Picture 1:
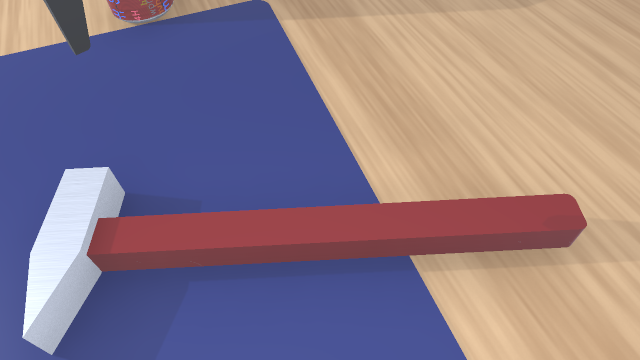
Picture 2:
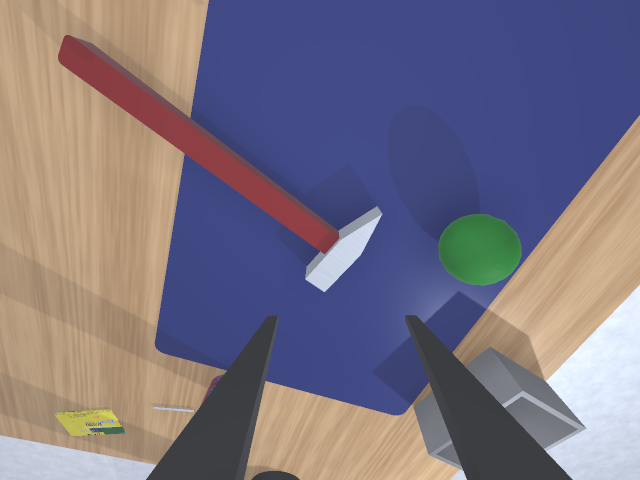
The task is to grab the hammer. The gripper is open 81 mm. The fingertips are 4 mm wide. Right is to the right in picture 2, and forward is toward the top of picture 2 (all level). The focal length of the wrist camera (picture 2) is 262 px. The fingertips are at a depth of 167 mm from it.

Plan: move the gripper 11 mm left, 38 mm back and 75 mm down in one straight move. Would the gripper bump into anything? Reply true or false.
false

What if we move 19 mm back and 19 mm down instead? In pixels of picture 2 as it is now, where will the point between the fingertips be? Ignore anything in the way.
(339, 320)

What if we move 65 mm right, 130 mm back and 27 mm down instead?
(404, 409)

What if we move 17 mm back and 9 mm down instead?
(339, 328)
